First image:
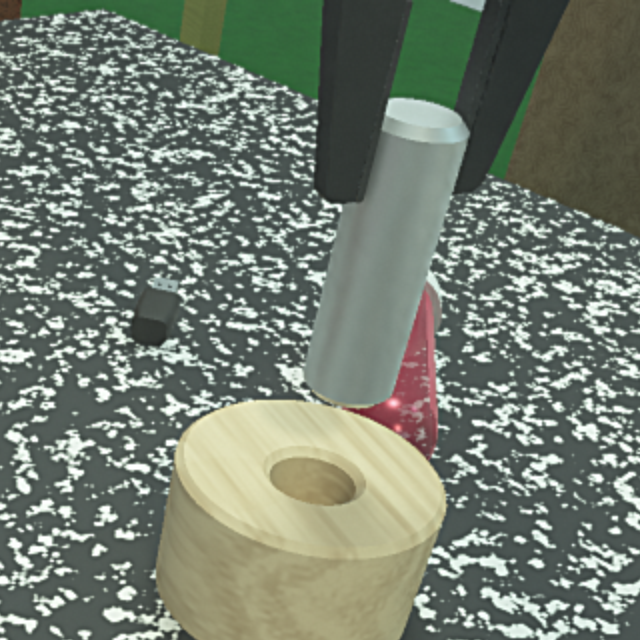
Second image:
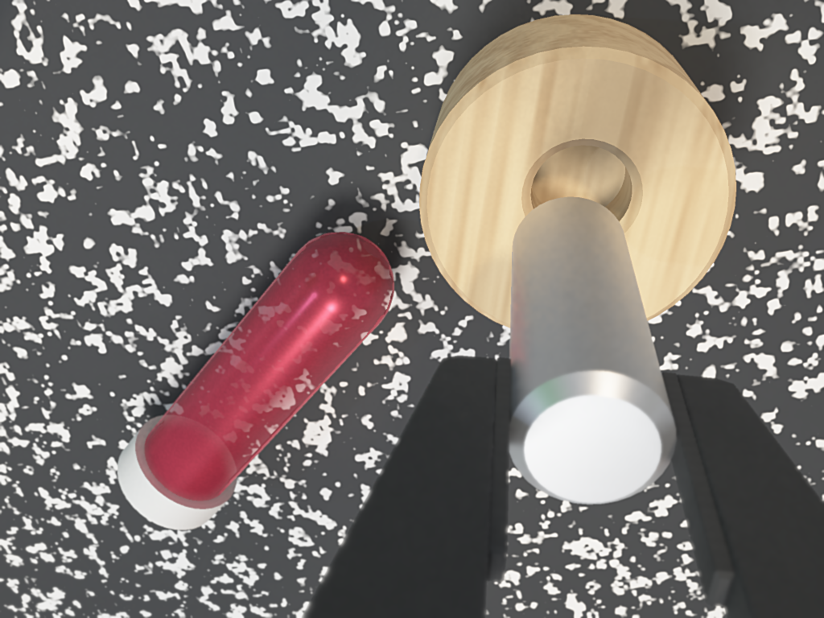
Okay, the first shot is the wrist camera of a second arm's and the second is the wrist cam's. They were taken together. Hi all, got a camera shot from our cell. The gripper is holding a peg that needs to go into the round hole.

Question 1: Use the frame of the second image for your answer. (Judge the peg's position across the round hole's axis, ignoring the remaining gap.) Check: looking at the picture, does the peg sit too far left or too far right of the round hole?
Too far left
